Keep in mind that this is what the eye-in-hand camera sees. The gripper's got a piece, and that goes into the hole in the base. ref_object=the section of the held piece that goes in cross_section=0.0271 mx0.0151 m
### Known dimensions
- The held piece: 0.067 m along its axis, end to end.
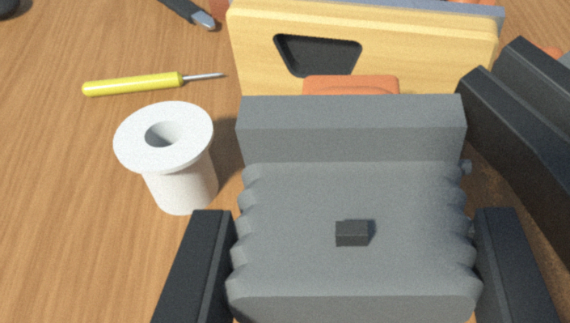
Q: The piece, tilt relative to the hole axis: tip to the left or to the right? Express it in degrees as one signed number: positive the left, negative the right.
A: 8

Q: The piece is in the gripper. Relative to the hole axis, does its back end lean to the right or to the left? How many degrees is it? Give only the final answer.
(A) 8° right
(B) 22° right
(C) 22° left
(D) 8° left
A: A

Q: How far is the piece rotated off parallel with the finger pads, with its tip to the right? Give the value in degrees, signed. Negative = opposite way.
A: 0

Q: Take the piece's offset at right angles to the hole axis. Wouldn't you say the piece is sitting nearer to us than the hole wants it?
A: Yes

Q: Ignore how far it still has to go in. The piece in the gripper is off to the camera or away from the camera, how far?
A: To the camera, 8.4 mm.

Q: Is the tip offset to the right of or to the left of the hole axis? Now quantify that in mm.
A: 12.7 mm right
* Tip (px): (351, 94)
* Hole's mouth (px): (318, 59)
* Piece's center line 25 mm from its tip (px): (351, 158)
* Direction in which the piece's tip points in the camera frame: [0.00, -0.78, 0.62]
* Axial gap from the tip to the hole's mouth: 21.5 mm
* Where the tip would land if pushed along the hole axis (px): (360, 49)
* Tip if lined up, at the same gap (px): (304, 102)
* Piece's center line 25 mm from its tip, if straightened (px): (337, 157)
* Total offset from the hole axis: 15.2 mm
